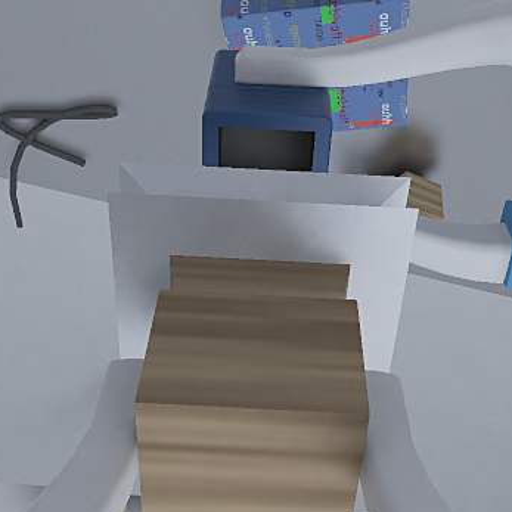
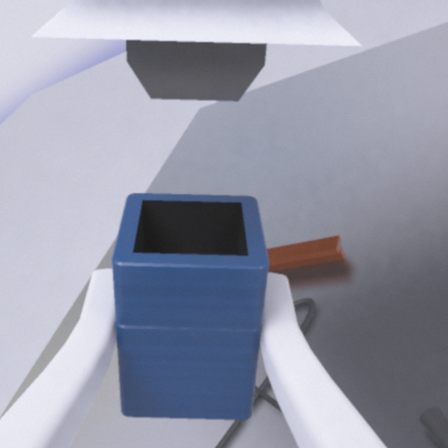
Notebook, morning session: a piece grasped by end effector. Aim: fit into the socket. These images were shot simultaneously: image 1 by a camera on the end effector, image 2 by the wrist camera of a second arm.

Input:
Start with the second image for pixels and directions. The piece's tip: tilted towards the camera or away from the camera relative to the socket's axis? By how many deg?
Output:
0°
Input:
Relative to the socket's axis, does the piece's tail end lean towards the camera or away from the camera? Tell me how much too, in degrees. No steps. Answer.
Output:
0°
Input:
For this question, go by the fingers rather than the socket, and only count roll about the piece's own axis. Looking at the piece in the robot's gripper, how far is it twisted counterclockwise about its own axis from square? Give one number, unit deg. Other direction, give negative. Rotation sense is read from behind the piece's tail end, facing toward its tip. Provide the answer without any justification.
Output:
0
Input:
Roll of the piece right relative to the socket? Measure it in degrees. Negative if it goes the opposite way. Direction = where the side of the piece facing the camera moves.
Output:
0
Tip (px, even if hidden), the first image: (261, 235)
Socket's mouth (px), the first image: (264, 173)
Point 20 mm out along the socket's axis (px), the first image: (262, 216)
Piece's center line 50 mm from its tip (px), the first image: (253, 395)
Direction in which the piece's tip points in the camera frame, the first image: [0.02, -0.62, 0.78]
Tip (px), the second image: (195, 87)
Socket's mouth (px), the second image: (191, 225)
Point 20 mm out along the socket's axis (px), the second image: (193, 130)
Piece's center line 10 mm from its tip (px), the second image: (196, 27)
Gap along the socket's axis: 28.0 mm
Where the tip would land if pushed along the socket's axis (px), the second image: (191, 225)
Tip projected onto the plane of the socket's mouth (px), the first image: (264, 173)
